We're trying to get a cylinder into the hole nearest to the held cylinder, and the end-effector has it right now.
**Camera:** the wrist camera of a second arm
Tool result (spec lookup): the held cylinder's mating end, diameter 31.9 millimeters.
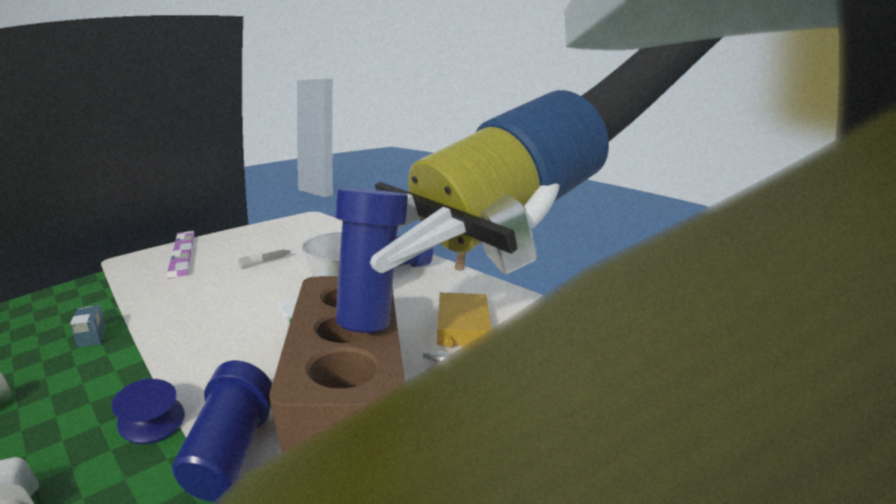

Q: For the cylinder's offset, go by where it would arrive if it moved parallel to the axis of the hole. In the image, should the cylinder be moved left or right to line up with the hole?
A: Left

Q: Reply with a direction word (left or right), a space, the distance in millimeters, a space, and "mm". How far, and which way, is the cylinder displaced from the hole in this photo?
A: right 10.4 mm

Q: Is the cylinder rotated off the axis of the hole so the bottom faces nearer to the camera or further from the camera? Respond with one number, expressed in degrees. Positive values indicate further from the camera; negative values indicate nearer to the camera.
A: -10

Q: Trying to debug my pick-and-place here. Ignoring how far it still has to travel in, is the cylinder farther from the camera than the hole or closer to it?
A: Closer

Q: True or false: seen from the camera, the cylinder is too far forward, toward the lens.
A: True

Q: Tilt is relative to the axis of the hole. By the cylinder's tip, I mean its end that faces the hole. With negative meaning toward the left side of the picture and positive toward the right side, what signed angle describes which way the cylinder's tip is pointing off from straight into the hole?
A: -6°

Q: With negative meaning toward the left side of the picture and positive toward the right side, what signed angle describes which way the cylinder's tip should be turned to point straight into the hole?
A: +6°

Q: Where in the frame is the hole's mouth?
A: (345, 326)

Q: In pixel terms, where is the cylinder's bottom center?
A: (362, 324)

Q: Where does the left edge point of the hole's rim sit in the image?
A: (316, 327)

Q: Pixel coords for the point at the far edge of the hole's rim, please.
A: (345, 312)

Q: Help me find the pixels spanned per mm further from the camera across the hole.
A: 0.8

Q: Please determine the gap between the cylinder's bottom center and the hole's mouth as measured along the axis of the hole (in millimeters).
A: 4.8 mm

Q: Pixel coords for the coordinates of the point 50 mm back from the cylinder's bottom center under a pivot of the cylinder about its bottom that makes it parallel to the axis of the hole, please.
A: (360, 245)

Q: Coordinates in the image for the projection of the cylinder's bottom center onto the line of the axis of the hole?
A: (345, 319)

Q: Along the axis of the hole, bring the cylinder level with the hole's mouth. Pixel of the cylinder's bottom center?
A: (362, 331)
